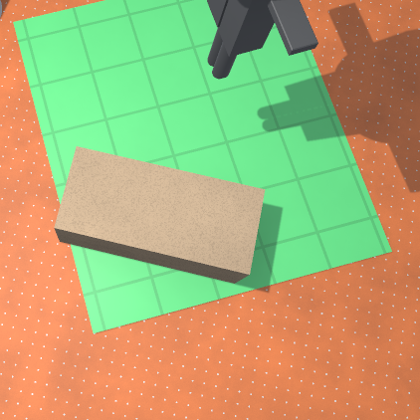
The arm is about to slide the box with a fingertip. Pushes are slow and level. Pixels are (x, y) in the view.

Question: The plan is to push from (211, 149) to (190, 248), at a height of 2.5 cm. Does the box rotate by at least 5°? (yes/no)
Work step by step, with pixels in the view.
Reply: In the view, it goes mostly down.
The center of mass is at (157, 216).
The push's line passes right of the center of mass.
Pushing down, right of the center of mass, turns it clockwise.
Answer: yes
